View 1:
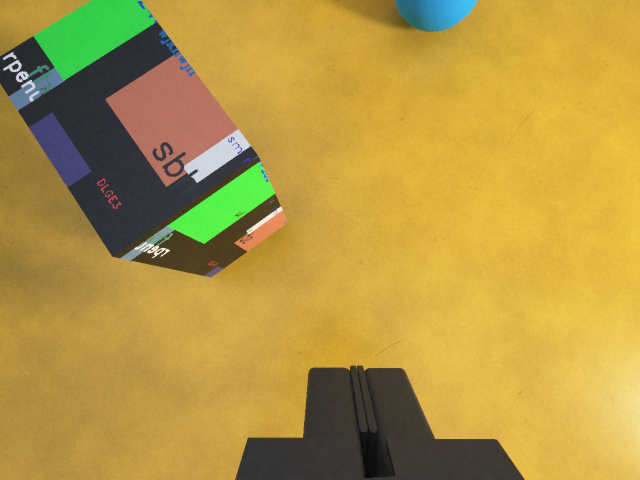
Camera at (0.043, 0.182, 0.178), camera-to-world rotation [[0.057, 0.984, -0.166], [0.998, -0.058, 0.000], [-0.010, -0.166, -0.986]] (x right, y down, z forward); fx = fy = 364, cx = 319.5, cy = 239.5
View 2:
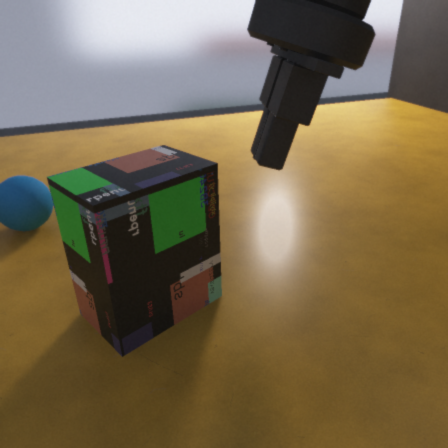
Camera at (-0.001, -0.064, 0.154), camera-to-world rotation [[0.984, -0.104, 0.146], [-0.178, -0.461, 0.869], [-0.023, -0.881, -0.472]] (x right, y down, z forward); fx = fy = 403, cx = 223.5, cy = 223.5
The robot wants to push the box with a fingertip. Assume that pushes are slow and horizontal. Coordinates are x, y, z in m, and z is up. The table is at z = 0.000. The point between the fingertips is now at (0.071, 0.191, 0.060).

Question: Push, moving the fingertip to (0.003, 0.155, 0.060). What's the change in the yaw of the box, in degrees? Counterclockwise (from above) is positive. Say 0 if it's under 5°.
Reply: 9
